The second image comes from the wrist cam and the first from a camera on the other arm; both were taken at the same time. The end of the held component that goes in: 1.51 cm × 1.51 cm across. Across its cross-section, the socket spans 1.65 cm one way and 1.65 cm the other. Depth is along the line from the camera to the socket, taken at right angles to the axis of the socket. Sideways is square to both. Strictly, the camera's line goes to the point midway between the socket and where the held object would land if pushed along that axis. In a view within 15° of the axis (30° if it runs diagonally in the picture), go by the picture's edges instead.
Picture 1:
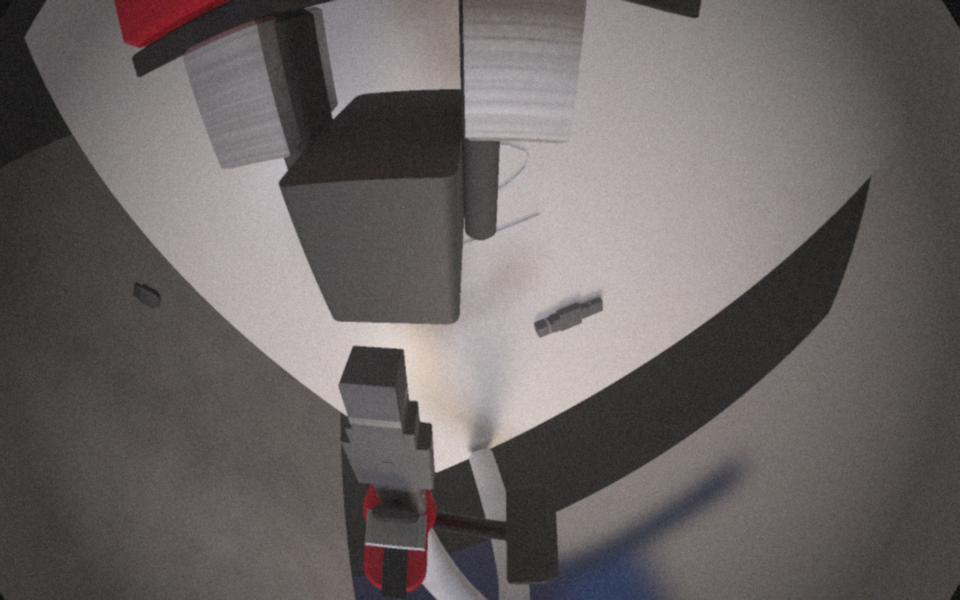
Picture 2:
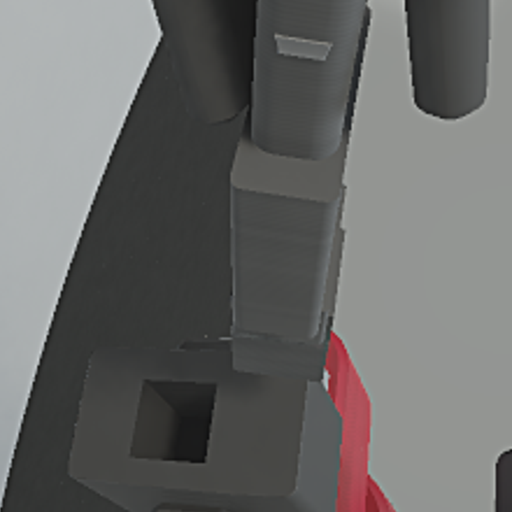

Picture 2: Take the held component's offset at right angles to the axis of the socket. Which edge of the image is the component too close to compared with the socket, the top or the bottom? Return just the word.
top
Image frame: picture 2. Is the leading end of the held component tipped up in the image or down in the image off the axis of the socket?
down
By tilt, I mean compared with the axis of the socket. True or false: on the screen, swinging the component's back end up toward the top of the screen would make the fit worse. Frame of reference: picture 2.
True
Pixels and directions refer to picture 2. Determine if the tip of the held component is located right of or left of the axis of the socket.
right
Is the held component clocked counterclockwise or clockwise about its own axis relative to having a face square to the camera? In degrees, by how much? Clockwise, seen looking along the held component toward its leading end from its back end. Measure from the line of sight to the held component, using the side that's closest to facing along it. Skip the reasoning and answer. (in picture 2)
clockwise, 4 deg
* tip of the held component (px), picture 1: [371, 365]
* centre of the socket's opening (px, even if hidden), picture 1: [411, 241]
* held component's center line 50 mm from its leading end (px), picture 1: [392, 459]
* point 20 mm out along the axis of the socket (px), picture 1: [418, 291]
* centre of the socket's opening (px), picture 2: [173, 420]
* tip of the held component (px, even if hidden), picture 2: [283, 338]
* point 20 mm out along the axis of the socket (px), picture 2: [132, 381]
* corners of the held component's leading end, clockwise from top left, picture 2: [249, 296], [329, 307], [319, 382], [236, 370]
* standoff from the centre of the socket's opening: 19 mm
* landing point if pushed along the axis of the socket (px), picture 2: [307, 379]
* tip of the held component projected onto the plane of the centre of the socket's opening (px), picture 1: [353, 321]
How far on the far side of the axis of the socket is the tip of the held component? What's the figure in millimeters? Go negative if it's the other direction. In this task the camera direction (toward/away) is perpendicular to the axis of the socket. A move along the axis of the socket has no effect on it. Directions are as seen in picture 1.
-22
